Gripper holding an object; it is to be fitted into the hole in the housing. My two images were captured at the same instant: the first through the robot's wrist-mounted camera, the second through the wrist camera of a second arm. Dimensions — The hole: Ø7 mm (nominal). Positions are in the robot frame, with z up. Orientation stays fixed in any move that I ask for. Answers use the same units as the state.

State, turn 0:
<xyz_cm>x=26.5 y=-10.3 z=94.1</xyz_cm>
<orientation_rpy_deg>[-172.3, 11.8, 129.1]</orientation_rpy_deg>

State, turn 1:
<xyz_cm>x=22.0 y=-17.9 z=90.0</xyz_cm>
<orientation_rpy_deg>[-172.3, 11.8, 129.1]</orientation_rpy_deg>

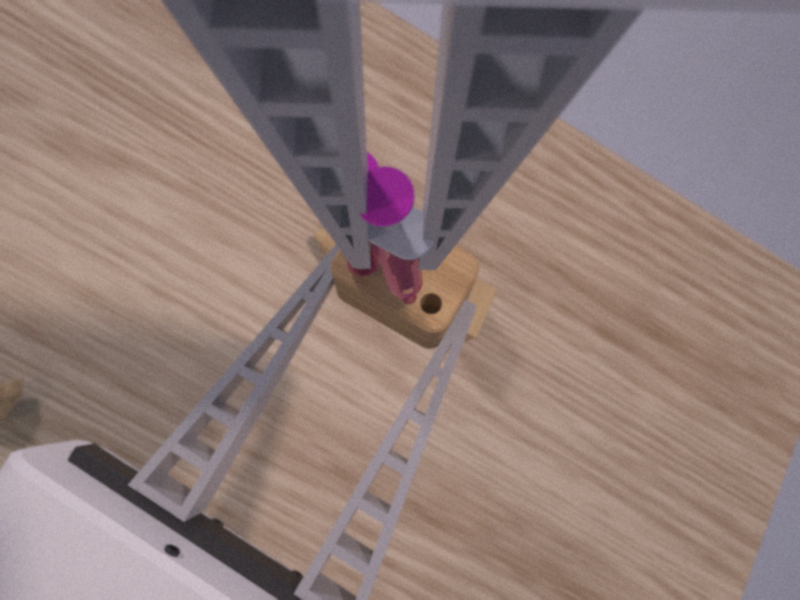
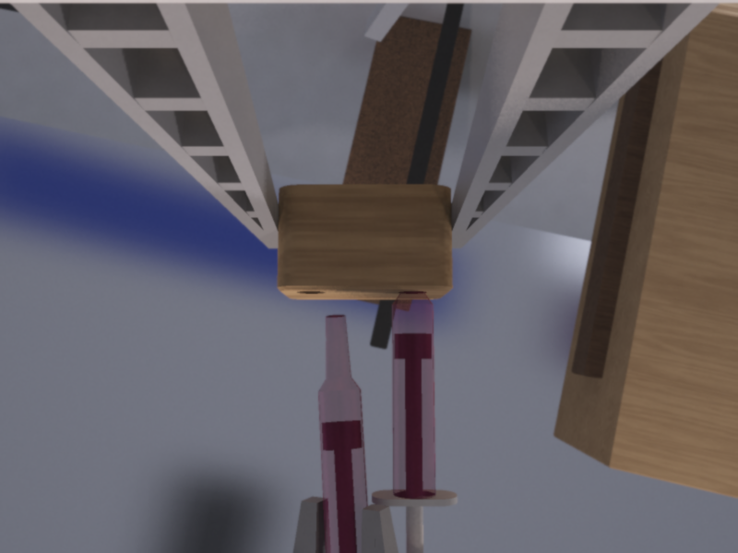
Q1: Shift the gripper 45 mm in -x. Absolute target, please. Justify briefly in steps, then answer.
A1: Now at x=22.0 y=-17.9 z=90.0
Move by x=-4.5 y=0.0 z=0.0
x: 22.0 - 4.5 = 17.5
y: -17.9 + 0.0 = -17.9
z: 90.0 + 0.0 = 90.0
Answer: x=17.5 y=-17.9 z=90.0
